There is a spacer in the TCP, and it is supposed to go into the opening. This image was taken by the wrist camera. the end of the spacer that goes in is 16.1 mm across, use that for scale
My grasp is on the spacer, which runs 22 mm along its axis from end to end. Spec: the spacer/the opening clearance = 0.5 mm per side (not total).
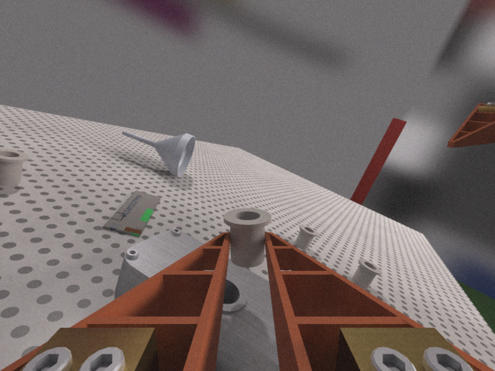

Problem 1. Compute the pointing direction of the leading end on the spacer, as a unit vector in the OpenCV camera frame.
[0.00, 0.97, 0.22]
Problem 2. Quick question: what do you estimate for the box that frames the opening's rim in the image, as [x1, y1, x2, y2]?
[207, 277, 239, 304]
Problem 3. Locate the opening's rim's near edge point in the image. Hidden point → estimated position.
(218, 301)
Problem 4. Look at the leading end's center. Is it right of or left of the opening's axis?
Right
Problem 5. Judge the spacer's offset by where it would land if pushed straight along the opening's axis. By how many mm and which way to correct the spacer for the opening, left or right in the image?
4.6 mm left
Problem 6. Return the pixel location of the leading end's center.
(247, 258)
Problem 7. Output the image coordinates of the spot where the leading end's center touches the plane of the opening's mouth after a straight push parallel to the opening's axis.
(232, 293)
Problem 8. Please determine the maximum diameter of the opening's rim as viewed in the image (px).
34 px
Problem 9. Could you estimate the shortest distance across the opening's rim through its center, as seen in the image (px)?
24 px
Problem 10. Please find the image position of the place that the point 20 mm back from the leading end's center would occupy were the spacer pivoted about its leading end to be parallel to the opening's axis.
(263, 222)
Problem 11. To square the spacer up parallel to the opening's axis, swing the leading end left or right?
Left
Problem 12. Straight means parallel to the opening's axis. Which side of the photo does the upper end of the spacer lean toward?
The left.
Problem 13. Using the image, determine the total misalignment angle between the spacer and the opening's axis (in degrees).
21 deg
